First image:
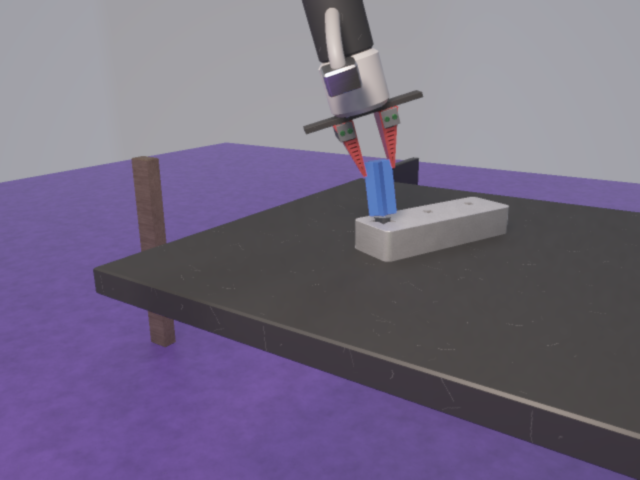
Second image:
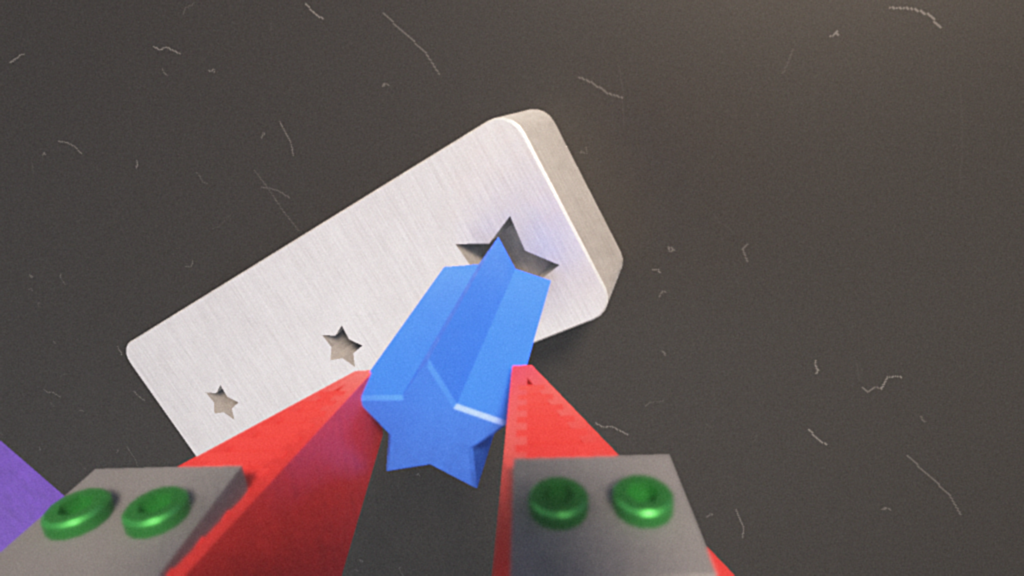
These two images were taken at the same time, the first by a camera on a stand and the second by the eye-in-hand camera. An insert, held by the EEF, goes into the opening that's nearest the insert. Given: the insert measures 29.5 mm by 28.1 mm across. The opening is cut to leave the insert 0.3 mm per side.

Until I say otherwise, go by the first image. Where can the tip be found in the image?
[382, 214]
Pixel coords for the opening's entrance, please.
[382, 220]
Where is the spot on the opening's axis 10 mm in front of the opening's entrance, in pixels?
[383, 211]
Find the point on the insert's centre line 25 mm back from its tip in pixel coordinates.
[380, 191]
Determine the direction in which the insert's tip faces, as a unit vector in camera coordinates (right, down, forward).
[0.13, 0.97, 0.22]
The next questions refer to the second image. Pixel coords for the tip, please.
[496, 288]
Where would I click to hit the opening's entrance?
[504, 270]
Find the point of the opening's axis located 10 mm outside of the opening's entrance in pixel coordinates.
[492, 283]
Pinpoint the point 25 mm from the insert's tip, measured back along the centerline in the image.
[474, 335]
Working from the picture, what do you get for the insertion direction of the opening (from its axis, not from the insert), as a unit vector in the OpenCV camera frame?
[0.30, -0.34, 0.89]
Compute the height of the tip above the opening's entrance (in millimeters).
6.0
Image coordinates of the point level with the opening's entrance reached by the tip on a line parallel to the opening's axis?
[503, 280]
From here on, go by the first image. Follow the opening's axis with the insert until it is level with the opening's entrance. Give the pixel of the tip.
[382, 219]
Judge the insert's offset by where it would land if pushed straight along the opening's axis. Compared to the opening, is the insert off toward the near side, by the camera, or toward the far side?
Toward the far side, 3.1 mm.
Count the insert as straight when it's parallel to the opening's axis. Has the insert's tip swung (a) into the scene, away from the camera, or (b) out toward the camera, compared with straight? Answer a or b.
b
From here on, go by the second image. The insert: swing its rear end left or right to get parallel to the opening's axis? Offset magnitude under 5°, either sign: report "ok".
left
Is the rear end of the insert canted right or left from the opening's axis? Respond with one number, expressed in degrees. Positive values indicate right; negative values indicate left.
7
